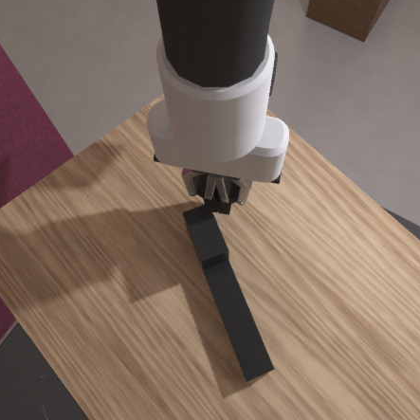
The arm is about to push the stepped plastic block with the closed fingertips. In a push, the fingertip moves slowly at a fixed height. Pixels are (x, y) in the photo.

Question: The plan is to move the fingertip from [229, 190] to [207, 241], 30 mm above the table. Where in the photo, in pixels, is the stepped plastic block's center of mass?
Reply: [219, 272]

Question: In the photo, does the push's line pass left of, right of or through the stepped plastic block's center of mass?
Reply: Left of it

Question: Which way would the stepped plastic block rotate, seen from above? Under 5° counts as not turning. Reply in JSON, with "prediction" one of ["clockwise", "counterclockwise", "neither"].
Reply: {"prediction": "counterclockwise"}
